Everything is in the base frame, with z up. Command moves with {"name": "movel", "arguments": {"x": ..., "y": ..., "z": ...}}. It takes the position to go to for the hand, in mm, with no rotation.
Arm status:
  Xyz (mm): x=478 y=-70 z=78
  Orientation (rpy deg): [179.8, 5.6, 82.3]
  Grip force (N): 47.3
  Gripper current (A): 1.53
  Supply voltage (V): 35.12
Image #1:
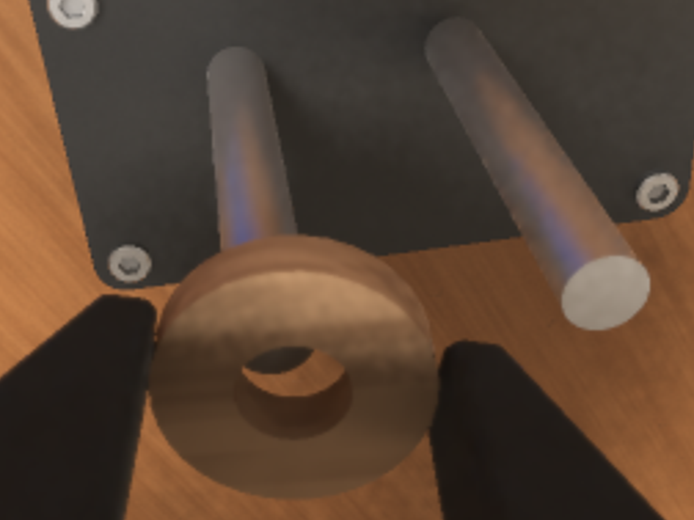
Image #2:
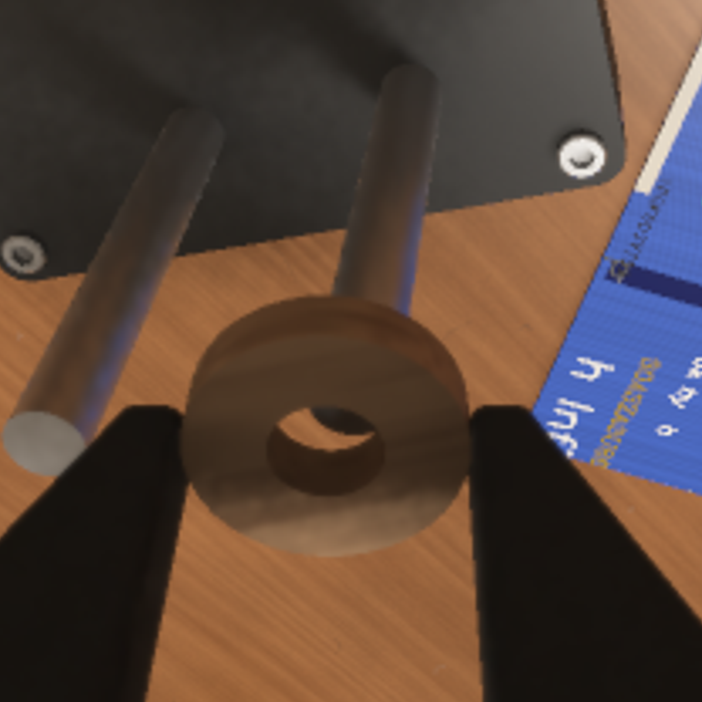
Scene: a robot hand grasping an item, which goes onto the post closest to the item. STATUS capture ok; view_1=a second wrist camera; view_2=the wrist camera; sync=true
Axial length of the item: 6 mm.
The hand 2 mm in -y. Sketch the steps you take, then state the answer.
Now at x=478 y=-70 z=78
Move by x=0 y=-2 z=0
x: 478 + 0 = 478
y: -70 - 2 = -72
z: 78 + 0 = 78
Answer: {"name": "movel", "arguments": {"x": 478, "y": -72, "z": 78}}

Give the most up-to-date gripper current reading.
1.53 A
